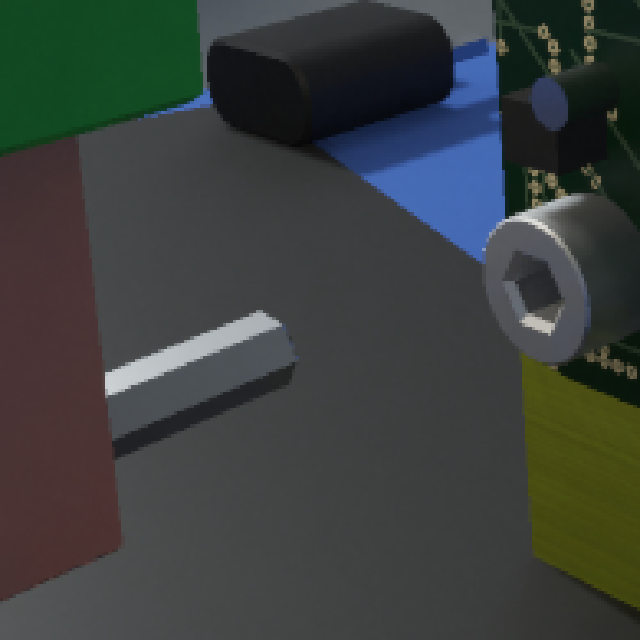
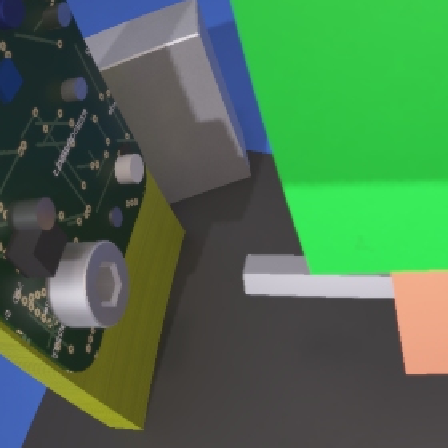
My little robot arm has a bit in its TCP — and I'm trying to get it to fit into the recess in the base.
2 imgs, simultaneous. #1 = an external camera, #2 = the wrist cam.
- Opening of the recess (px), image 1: (533, 292)
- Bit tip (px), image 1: (278, 346)
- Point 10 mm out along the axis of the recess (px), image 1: (469, 318)
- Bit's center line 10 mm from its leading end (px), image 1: (198, 379)
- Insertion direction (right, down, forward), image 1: [0.72, -0.27, 0.64]
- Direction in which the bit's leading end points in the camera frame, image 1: [0.73, -0.31, 0.60]
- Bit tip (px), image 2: (247, 275)
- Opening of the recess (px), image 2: (108, 284)
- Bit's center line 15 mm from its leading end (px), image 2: (324, 277)
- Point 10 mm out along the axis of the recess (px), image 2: (146, 283)
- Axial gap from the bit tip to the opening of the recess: 35.2 mm
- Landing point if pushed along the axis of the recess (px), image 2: (96, 278)
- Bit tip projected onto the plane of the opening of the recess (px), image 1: (522, 251)

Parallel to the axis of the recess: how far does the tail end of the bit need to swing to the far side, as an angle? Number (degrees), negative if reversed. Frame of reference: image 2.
-1

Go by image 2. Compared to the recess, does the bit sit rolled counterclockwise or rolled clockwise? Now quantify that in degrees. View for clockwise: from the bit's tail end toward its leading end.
3° clockwise

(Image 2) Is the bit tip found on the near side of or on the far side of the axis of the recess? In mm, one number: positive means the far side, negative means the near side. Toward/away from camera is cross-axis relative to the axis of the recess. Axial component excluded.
-4.9

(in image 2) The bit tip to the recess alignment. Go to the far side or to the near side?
Far side

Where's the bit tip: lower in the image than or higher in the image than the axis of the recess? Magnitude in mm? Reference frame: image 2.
1.2 mm higher

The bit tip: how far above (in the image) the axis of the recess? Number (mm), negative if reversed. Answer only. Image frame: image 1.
5.0

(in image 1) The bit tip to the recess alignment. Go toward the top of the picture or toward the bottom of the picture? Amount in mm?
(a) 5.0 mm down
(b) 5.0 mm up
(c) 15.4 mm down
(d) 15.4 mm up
a
